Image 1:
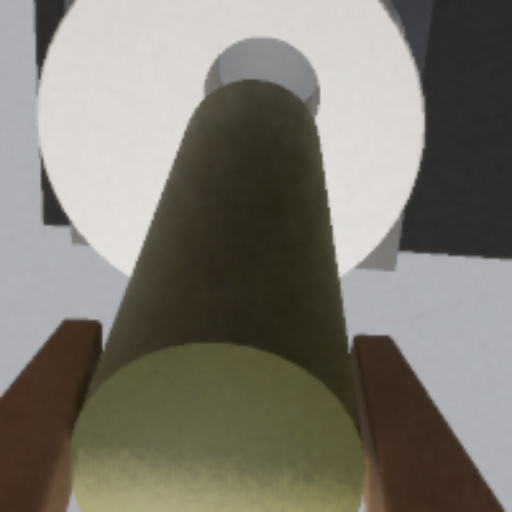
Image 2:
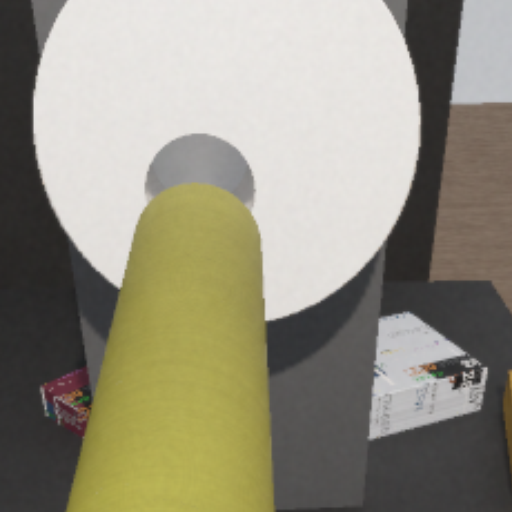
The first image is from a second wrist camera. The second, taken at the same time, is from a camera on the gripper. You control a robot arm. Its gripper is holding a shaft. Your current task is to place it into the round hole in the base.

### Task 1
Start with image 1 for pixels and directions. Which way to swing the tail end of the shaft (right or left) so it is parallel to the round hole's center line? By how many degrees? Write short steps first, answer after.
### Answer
Tip at (251, 148)
50 mm back along its center line: (243, 219)
If it were straight, that would be at (231, 228)
The difference has a component of 12.6 px right
At about 5.34 px/mm, that's 12.6 / 5.34 = 2.4 mm
Its tail end leans asin(2.4 / 50) = 3° that way, so its tip points left
Answer: 3 degrees left
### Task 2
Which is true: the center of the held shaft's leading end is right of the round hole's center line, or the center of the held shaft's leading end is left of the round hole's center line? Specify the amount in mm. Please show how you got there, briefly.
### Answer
Tip at (251, 148), round hole at (261, 96)
Gap along the axis ≈ 45.4 mm
Pushed straight in, it lands at (264, 98)
Its miss has a component of 3.2 px right
Scale that way ≈ 3.62 px/mm
Offset = 3.2 / 3.62 = 0.9 mm
Answer: 0.9 mm right
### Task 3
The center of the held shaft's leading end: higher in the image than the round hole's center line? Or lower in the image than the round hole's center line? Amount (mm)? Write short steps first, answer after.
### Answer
Tip at (251, 148), round hole at (261, 96)
Gap along the axis ≈ 45.4 mm
Pushed straight in, it lands at (264, 98)
Its miss has a component of 2.1 px down in the image
Scale that way ≈ 3.59 px/mm
Offset = 2.1 / 3.59 = 0.6 mm
Answer: 0.6 mm lower
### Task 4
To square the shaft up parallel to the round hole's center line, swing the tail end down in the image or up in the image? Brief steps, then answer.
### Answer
Tip at (251, 148)
50 mm back along its center line: (243, 219)
If it were straight, that would be at (231, 228)
The difference has a component of 9.5 px up in the image
At about 4.98 px/mm, that's 9.5 / 4.98 = 1.9 mm
Its tail end leans asin(1.9 / 50) = 2° that way, so its tip points down in the image
Answer: Down
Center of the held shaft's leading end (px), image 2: (198, 247)
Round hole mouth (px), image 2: (200, 192)
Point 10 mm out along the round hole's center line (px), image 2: (200, 203)
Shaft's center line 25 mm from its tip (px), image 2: (193, 292)
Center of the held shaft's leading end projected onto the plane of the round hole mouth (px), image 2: (197, 190)
